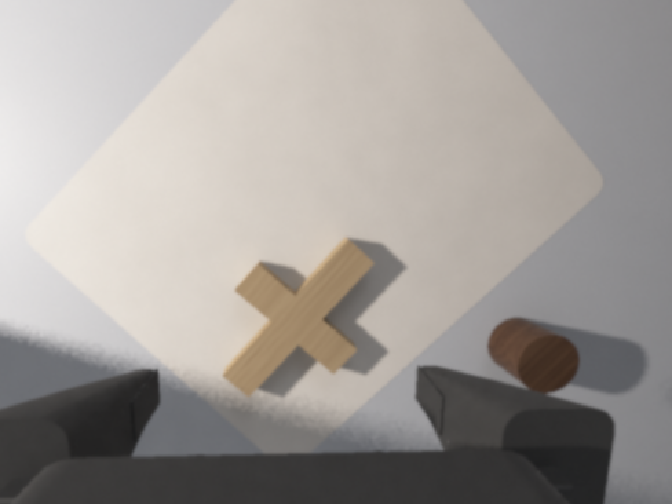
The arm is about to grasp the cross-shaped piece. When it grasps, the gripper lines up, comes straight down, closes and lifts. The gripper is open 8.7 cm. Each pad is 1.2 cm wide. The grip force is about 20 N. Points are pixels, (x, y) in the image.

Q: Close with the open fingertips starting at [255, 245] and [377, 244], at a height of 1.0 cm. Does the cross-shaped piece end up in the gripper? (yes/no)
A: no
